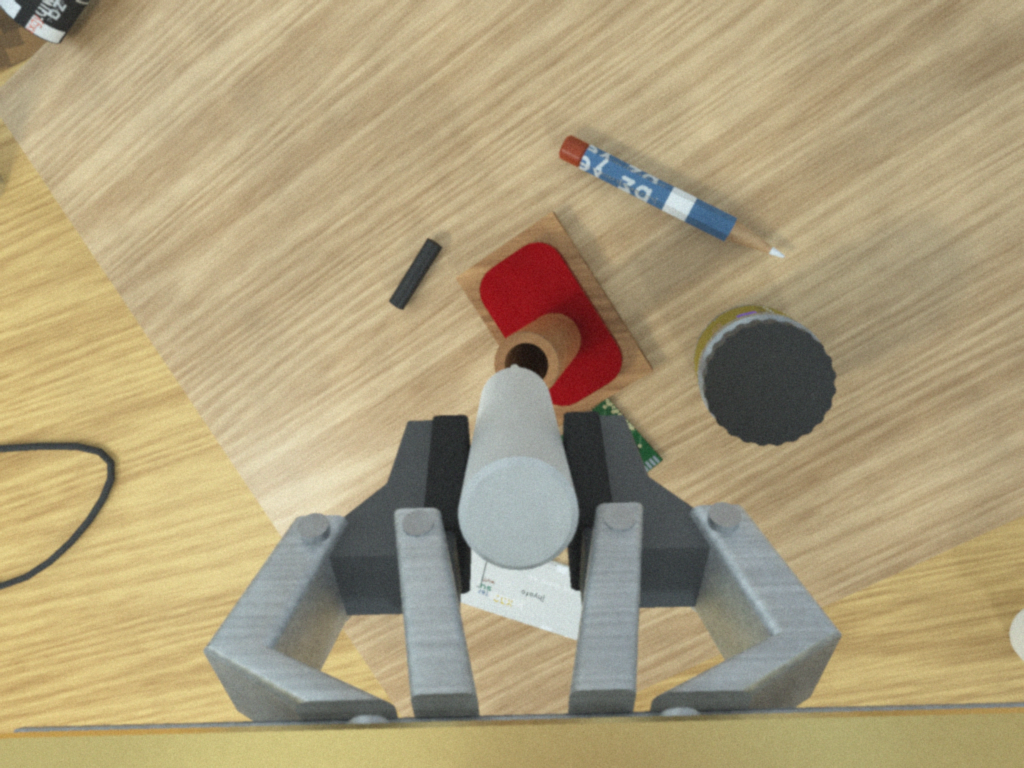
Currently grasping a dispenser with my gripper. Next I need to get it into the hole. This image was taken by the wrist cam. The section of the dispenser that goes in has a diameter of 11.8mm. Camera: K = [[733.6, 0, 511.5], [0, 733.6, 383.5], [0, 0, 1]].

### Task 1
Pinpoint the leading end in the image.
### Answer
(514, 368)

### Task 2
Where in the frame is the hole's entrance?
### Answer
(526, 364)

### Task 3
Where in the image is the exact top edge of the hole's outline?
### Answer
(526, 342)

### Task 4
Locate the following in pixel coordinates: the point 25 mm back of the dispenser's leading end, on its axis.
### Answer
(515, 384)

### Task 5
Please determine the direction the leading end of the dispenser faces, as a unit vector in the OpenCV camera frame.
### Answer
[0.00, -0.19, 0.98]

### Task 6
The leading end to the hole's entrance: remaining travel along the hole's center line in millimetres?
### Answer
Can't tell exactly when looking along the axis: probably 12 to 37 mm. A side view would help.

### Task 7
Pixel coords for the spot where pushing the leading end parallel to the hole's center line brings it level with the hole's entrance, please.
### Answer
(527, 357)

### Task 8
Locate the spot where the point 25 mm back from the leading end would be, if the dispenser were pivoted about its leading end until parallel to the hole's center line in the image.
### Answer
(496, 384)

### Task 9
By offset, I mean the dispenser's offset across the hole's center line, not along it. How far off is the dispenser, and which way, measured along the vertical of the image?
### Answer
2.5 mm toward the top

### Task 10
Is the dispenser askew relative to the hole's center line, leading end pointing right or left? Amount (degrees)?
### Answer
11.5° left

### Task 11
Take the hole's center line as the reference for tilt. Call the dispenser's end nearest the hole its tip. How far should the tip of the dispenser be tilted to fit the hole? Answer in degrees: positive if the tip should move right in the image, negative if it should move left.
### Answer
+11.5°
